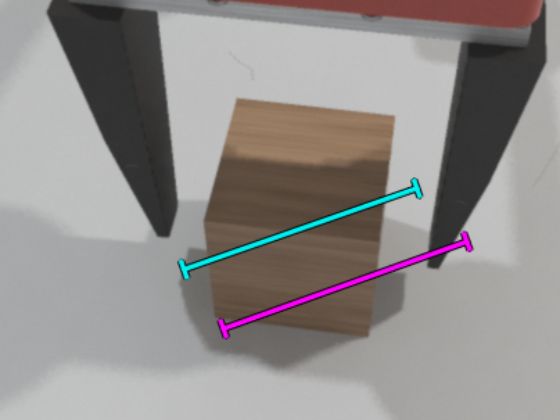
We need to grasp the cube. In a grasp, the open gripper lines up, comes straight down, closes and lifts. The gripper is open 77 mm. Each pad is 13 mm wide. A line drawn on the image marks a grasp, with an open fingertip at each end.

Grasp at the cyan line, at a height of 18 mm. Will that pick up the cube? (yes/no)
yes
